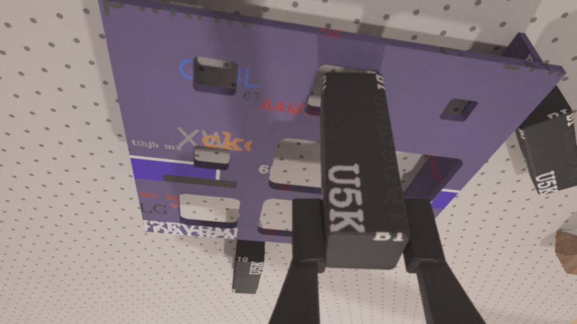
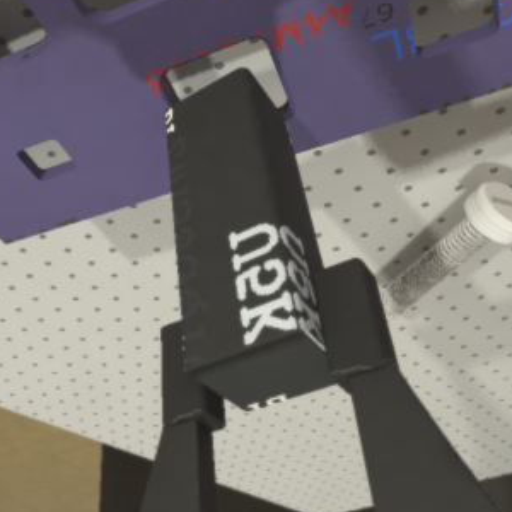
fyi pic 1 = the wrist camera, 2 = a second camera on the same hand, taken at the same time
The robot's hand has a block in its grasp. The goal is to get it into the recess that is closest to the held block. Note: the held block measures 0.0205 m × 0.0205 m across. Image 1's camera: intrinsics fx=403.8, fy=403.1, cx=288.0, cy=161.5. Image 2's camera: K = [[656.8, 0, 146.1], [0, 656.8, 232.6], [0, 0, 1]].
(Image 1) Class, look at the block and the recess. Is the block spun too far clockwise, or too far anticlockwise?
anticlockwise

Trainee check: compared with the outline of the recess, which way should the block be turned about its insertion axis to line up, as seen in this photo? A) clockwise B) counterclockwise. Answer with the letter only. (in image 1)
A

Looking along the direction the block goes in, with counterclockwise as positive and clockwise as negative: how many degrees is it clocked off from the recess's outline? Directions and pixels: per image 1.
10°

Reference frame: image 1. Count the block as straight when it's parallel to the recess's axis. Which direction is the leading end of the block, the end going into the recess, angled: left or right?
right

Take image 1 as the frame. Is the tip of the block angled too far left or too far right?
Too far right

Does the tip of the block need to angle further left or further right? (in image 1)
Further left

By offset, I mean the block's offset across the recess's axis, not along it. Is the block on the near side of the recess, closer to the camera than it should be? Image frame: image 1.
Yes

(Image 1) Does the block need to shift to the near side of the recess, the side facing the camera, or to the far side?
far

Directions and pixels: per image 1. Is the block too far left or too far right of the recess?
right
